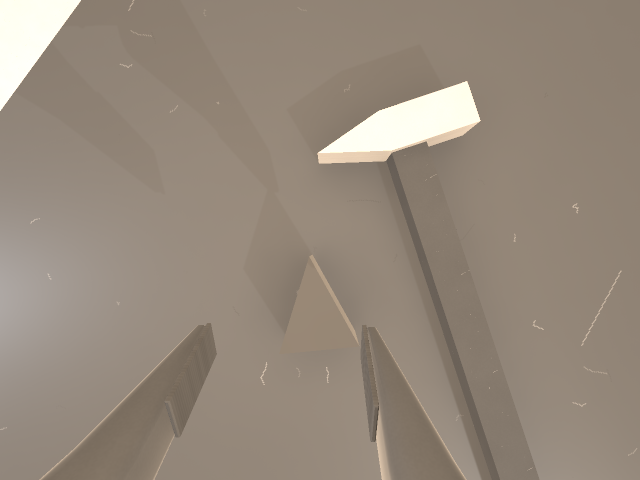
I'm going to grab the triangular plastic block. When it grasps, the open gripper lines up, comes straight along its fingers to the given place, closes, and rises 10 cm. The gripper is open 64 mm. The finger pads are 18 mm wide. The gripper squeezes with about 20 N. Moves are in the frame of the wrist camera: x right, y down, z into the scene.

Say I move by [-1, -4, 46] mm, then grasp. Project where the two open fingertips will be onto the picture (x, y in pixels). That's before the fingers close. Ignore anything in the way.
[239, 306] and [349, 308]

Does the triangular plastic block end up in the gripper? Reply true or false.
false

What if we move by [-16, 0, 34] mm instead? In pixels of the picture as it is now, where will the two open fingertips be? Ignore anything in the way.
[205, 318] and [322, 320]

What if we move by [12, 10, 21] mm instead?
[251, 344] and [379, 346]

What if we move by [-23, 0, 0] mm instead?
[162, 338] and [308, 340]

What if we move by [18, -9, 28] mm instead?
[266, 304] and [388, 305]

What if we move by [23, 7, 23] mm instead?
[275, 338] and [401, 340]

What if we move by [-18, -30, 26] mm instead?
[196, 265] and [319, 265]
